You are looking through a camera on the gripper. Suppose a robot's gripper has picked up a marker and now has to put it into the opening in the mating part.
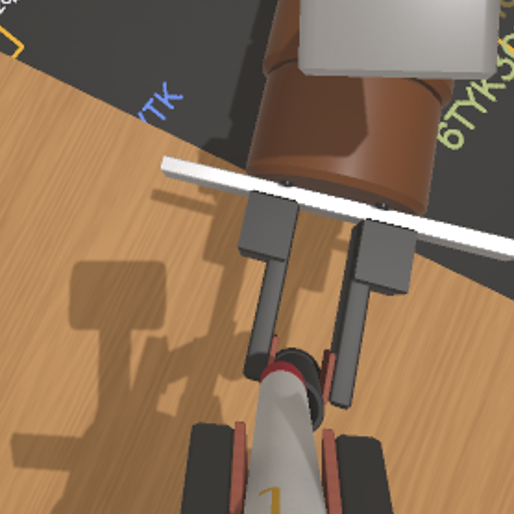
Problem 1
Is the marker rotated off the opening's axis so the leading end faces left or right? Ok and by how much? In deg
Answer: 0°
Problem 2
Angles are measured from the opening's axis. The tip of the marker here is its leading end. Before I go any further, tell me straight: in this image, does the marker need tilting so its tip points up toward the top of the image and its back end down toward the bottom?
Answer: Yes
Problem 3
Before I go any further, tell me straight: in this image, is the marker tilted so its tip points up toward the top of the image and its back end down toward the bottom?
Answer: No
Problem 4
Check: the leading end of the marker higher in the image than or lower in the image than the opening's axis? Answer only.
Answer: higher
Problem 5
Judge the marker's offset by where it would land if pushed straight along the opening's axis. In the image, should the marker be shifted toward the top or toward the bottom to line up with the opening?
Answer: Toward the bottom
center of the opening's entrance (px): [296, 407]
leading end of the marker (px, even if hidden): [282, 384]
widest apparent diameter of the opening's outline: 48 px
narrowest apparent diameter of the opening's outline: 43 px
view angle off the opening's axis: 16°
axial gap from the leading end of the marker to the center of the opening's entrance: 12.5 mm
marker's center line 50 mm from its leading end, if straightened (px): [283, 447]
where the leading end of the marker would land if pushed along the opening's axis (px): [282, 373]
